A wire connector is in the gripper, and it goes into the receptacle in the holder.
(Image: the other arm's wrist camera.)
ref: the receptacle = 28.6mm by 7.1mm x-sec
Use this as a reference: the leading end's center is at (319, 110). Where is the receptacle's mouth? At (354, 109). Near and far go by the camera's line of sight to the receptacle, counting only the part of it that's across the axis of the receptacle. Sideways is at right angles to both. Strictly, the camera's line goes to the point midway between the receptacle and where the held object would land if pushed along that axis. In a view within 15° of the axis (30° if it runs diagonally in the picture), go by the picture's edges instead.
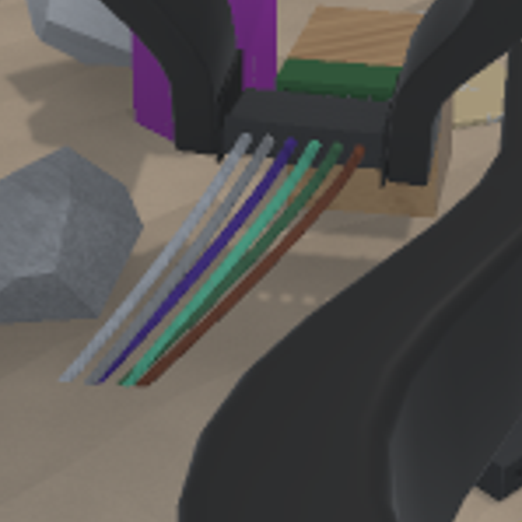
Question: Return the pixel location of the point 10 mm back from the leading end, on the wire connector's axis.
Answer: (308, 131)

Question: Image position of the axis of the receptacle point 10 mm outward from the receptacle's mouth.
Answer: (345, 130)

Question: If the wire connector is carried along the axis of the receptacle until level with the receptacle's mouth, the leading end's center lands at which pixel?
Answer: (328, 92)

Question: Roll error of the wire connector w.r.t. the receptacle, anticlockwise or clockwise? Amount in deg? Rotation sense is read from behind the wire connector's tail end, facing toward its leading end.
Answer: Clockwise, 2°

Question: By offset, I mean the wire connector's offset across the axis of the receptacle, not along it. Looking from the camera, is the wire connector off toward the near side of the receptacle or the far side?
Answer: Near side

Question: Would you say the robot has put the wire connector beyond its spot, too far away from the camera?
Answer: No
